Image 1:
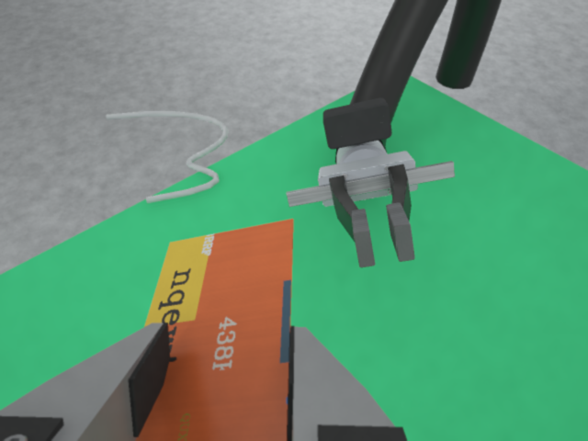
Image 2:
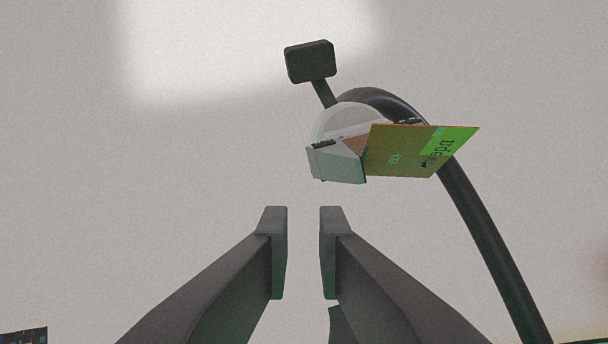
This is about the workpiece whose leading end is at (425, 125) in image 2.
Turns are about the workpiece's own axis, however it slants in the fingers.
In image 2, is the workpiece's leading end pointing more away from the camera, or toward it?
toward
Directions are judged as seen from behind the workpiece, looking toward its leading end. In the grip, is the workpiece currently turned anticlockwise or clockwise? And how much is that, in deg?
anticlockwise, 18°
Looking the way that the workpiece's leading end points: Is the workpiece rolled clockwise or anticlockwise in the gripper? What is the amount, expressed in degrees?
anticlockwise, 18°
